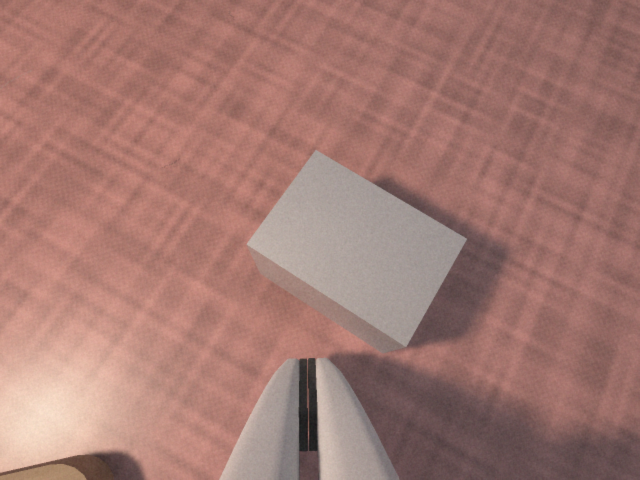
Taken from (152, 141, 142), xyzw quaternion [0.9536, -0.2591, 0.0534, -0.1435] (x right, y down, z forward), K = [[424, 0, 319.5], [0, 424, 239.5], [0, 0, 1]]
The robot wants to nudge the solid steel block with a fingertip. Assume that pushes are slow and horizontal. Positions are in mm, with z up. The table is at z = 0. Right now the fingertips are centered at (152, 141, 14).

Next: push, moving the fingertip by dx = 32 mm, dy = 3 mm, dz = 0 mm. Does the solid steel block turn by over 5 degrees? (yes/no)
yes
